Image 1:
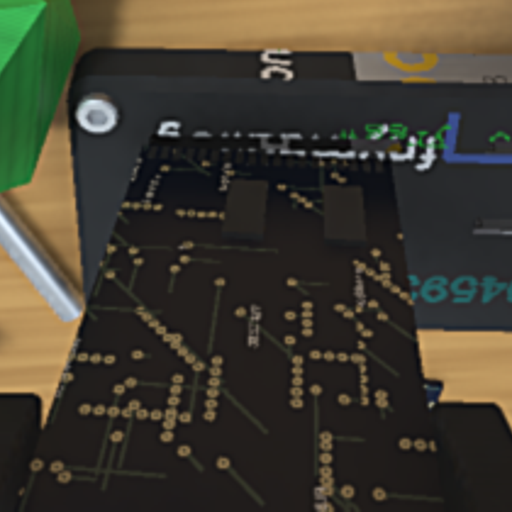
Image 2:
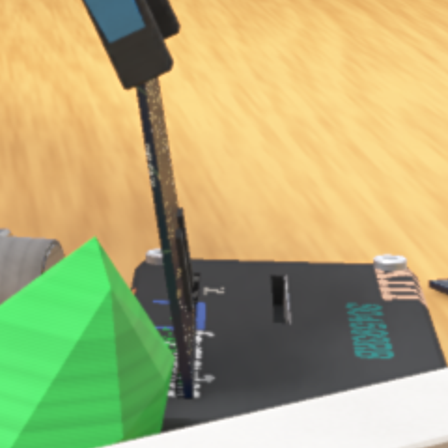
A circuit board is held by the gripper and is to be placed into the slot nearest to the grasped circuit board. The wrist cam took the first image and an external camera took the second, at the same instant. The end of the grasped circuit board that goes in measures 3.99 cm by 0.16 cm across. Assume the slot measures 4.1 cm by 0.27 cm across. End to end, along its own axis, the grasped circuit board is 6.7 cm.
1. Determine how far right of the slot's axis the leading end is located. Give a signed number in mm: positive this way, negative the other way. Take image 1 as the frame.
-1.8
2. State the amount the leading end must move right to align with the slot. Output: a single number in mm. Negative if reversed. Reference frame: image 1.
1.8
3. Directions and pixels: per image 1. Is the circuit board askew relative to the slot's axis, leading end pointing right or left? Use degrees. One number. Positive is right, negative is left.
3
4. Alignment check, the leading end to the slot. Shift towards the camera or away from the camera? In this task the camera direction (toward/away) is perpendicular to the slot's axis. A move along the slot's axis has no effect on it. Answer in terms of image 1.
towards
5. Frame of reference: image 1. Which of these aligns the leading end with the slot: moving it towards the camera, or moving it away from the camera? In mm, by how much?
towards, 0.9 mm
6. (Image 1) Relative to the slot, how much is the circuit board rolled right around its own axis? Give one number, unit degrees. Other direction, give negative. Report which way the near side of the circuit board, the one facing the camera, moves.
0
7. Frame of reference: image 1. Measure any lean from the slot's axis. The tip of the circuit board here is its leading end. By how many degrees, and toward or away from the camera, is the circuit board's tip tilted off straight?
10 degrees, away from the camera.
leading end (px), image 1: (265, 155)
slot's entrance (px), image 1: (276, 144)
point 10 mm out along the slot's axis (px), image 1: (278, 188)
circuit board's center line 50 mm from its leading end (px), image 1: (241, 403)
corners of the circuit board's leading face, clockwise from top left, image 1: (144, 144), (389, 159), (389, 167), (144, 152)
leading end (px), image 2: (191, 360)
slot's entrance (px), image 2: (185, 367)
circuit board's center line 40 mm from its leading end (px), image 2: (155, 131)
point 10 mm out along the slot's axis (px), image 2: (186, 309)
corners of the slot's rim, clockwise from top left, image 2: (179, 338), (195, 338), (191, 398), (173, 398)
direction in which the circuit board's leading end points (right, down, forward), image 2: [0.18, 0.96, 0.23]
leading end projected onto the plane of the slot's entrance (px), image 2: (190, 369)
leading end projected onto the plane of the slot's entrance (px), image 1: (265, 149)
